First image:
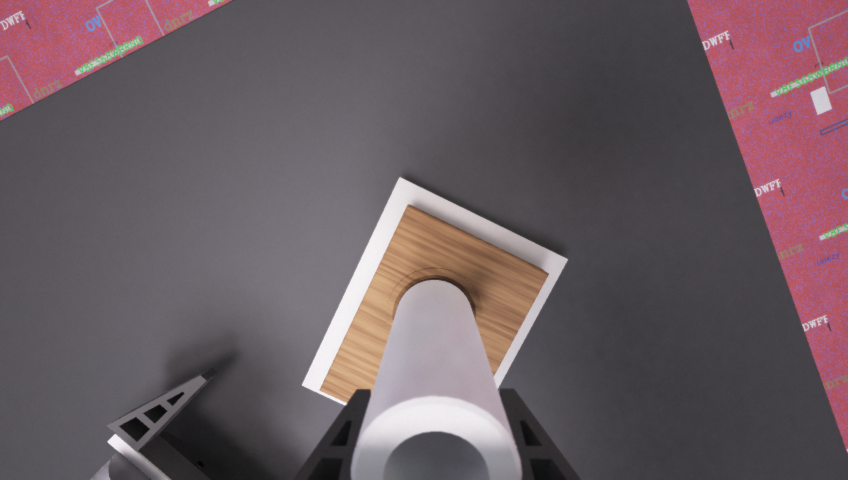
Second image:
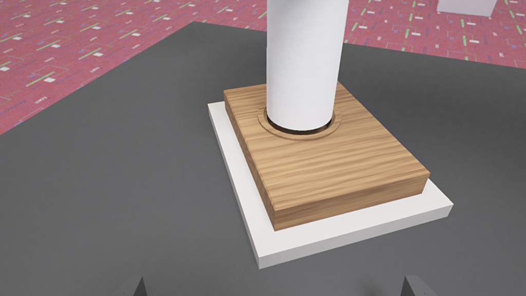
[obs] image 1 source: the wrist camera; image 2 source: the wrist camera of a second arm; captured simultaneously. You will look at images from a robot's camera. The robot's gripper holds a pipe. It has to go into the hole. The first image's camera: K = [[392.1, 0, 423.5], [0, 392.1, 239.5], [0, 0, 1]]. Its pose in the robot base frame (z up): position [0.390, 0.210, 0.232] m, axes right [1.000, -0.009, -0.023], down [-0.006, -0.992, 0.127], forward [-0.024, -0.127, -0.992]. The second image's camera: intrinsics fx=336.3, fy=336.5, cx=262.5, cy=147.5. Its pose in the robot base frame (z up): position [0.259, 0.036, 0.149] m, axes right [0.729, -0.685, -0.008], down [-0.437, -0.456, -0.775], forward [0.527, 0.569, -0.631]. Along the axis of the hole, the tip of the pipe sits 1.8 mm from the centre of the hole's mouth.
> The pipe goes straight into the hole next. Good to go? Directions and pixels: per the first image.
Yes. It's lined up and straight, so slide it straight in.
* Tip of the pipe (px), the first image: (434, 317)
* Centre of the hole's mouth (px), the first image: (434, 316)
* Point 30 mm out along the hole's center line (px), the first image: (434, 337)
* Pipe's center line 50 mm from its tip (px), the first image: (434, 359)
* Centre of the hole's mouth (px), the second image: (299, 113)
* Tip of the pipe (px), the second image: (299, 111)
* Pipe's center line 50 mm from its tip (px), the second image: (305, 27)
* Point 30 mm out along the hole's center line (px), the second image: (302, 67)
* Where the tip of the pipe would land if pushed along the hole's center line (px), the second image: (299, 113)
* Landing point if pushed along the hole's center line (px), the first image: (434, 315)
